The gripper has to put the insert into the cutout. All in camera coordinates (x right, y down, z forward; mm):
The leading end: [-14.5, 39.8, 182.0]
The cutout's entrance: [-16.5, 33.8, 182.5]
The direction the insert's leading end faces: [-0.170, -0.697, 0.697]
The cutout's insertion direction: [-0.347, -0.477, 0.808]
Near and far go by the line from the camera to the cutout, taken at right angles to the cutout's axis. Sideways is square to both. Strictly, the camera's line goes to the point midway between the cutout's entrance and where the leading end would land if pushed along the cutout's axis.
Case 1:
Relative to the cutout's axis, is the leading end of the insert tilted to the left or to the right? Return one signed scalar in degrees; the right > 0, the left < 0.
13
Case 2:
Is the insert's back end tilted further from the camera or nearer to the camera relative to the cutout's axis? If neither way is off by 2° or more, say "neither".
further
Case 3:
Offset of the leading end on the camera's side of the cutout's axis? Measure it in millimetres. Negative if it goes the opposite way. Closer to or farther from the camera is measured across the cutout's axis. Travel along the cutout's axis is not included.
-4.9
